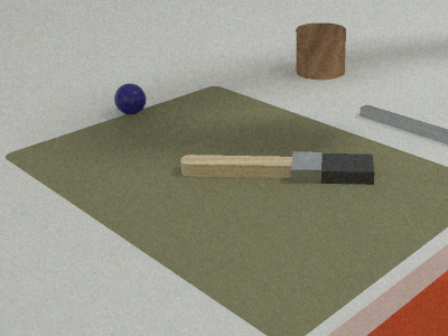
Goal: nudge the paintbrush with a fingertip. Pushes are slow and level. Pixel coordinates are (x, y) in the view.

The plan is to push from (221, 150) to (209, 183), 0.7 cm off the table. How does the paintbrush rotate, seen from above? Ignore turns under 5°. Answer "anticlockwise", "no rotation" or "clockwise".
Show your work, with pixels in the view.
In the view, it goes mostly down.
The center of mass is at (290, 167).
The push's line passes left of the center of mass.
Pushing down, left of the center of mass, turns it counterclockwise.
Answer: anticlockwise
